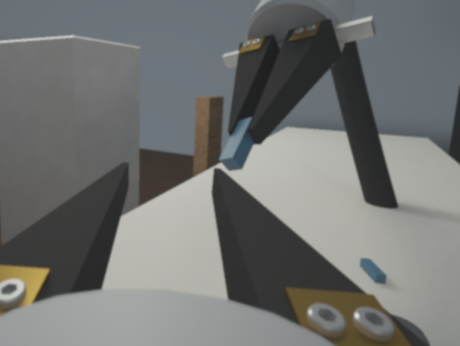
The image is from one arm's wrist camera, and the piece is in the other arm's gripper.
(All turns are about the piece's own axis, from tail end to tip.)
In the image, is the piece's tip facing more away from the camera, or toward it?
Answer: Toward
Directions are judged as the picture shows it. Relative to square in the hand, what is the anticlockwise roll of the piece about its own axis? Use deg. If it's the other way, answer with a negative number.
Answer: 11
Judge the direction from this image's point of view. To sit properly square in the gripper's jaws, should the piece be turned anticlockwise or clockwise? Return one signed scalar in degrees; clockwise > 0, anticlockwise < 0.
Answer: 11
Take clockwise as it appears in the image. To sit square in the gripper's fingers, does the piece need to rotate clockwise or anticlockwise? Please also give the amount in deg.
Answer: Clockwise, 11 deg
